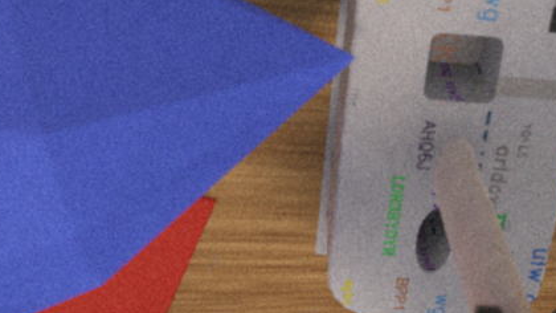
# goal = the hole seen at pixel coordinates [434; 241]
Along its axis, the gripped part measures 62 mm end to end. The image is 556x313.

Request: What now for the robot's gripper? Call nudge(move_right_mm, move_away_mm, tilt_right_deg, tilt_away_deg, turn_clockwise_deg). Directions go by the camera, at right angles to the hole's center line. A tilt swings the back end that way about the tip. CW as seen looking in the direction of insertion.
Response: nudge(-6.1, 17.5, -2, -4, 0)
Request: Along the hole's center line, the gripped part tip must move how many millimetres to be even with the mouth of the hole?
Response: 3.9 mm
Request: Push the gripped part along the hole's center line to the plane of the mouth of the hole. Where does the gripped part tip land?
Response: (449, 157)
